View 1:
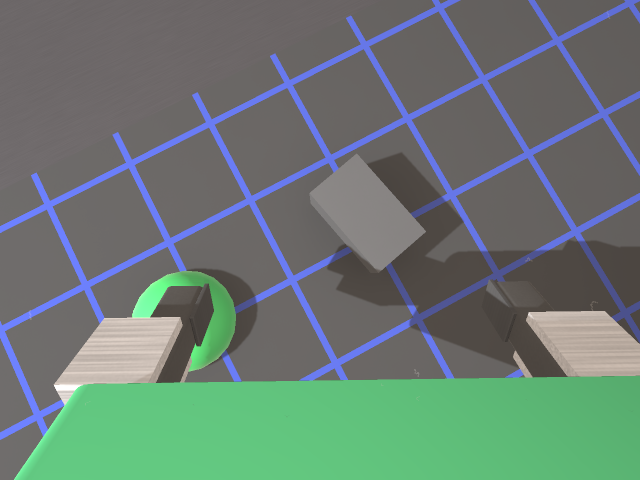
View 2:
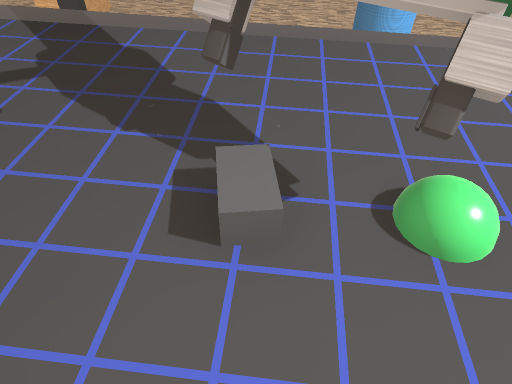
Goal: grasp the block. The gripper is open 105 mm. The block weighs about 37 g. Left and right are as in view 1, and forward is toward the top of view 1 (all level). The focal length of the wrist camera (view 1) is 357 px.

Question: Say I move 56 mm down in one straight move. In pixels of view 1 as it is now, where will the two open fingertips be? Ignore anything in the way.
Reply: (243, 290) and (436, 287)

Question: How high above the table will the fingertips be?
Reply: 2 mm

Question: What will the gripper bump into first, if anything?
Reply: The dome
